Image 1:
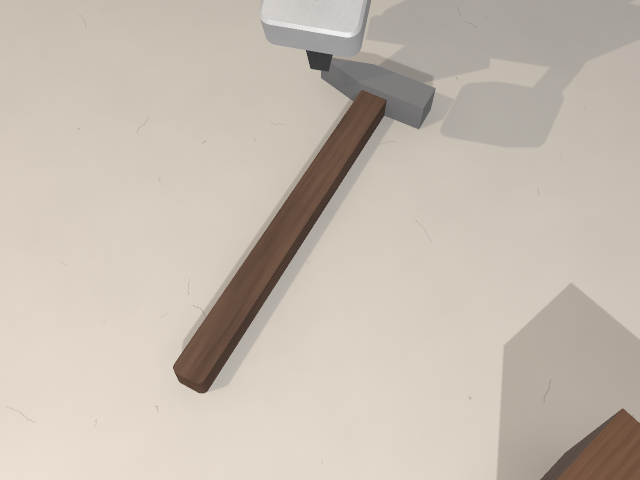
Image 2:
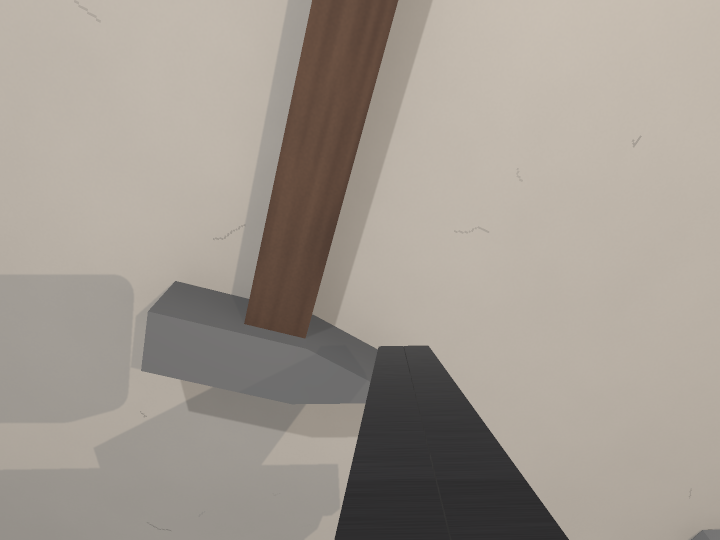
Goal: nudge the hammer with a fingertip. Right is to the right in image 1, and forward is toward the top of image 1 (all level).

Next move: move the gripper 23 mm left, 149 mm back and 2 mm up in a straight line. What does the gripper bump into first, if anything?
Nothing
